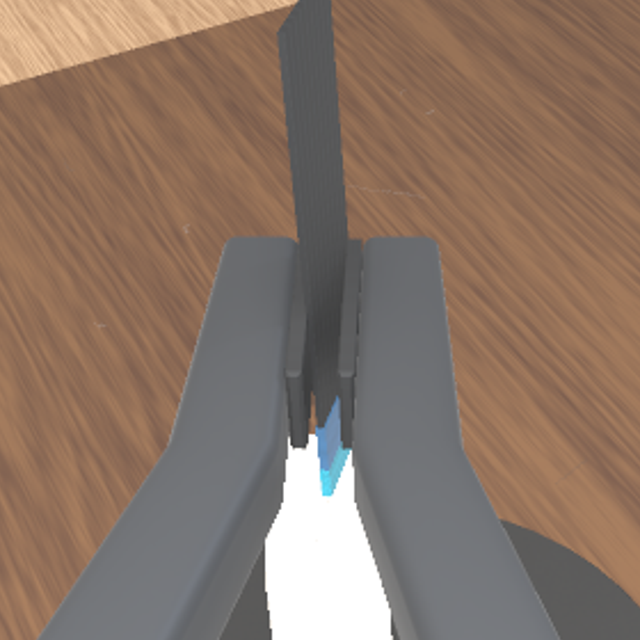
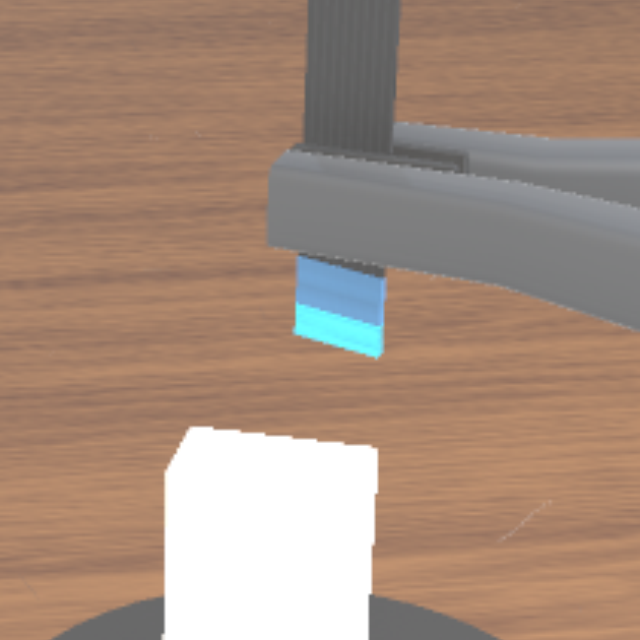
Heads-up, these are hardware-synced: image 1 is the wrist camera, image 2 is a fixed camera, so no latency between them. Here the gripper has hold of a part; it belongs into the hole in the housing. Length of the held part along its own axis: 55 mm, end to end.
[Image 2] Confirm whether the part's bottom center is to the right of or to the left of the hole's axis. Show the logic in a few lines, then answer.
Bottom at [337, 344], hole at [273, 459]
Gap along the axis ≈ 14.9 mm
Pushed straight in, it lands at [332, 456]
Its miss has a component of 58.8 px right
Scale that way ≈ 8.19 px/mm
Offset = 58.8 / 8.19 = 7.2 mm
Final answer: Right
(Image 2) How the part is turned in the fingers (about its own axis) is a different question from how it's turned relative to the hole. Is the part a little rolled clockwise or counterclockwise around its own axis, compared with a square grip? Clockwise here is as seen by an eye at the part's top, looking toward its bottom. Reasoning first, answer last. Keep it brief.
Across its bottom, its midline runs from [296, 332] to [379, 356]
Square in the fingers, that would run from [291, 336] to [384, 351]
So it's rolled about 15° clockwise
Final answer: Clockwise
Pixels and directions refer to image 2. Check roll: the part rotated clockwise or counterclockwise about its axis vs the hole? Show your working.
Across its bottom, its midline runs from [296, 332] to [379, 356]
Matched to the hole, that would run from [290, 339] to [385, 349]
So it's rolled about 21° clockwise
Final answer: Clockwise
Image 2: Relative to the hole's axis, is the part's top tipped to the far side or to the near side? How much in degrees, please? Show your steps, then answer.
If it were straight, the part would be seen about 66° from end-on
It's seen about 65° from end-on
Its top leans 66 - 65 = 1° to the near side, so its bottom points to the far side
Final answer: 1 degree to the near side
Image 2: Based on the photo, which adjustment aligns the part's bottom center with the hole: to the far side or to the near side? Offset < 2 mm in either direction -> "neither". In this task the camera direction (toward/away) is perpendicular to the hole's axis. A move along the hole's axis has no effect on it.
neither
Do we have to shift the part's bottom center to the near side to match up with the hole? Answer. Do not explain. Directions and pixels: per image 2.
Yes
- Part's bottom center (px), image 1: [343, 456]
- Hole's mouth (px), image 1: [321, 505]
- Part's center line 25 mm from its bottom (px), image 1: [327, 274]
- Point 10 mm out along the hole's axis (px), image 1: [316, 445]
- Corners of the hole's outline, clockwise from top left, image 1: [311, 467], [325, 466], [332, 545], [317, 547]
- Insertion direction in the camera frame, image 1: [0.01, 0.77, 0.64]
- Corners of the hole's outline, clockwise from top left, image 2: [225, 450], [323, 462], [320, 468], [222, 456]
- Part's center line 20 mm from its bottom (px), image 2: [345, 185]
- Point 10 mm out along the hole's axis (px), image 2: [275, 384]
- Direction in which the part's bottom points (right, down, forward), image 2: [0.00, 0.85, 0.52]
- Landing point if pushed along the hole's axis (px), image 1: [349, 549]
